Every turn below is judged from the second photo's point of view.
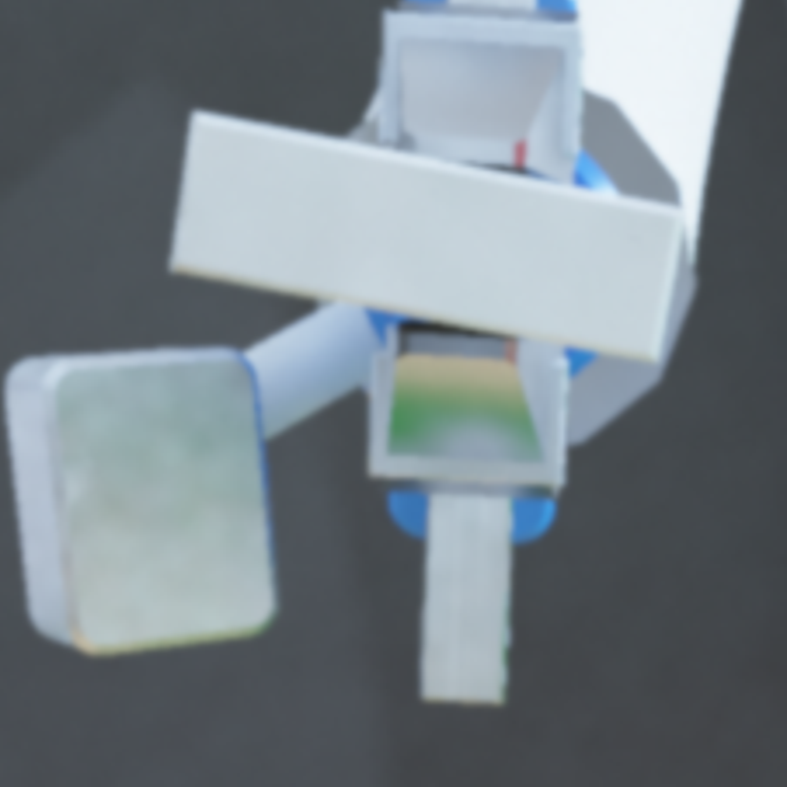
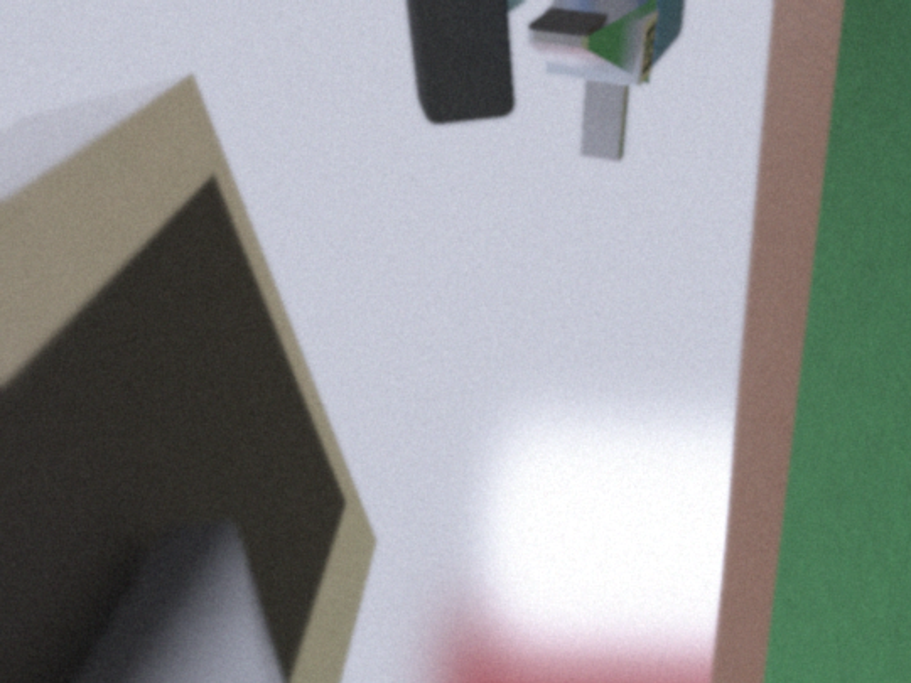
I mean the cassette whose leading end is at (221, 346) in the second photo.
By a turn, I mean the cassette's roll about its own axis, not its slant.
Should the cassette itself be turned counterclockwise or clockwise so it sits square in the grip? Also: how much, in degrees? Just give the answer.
7.4 deg clockwise

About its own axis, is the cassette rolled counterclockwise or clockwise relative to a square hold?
Counterclockwise
